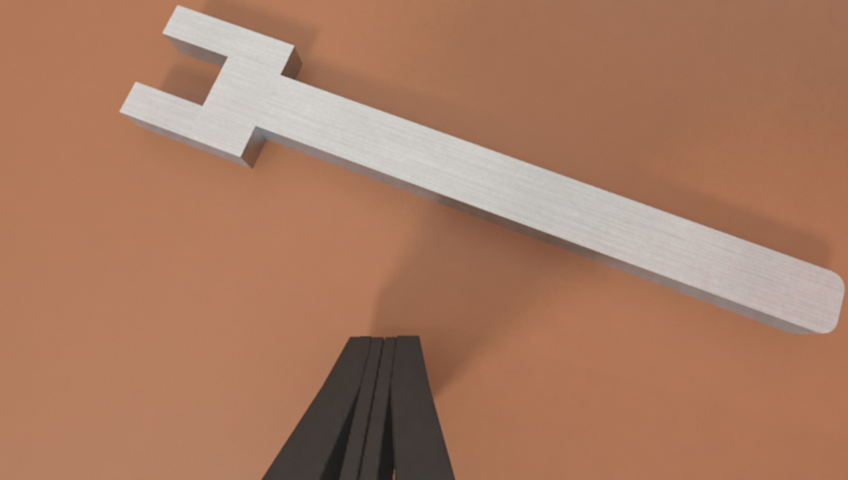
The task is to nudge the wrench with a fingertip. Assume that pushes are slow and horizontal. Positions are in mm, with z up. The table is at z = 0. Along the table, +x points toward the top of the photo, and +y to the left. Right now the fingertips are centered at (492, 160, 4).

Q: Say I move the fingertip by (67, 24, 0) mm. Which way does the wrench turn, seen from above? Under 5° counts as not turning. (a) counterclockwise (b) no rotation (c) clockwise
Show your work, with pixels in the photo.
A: The push goes from (386, 374) to (286, 79).
In the photo, it goes mostly up.
The center of mass is at (439, 168).
The push's line passes left of the center of mass.
Pushing up, left of the center of mass, turns it clockwise.
Answer: c
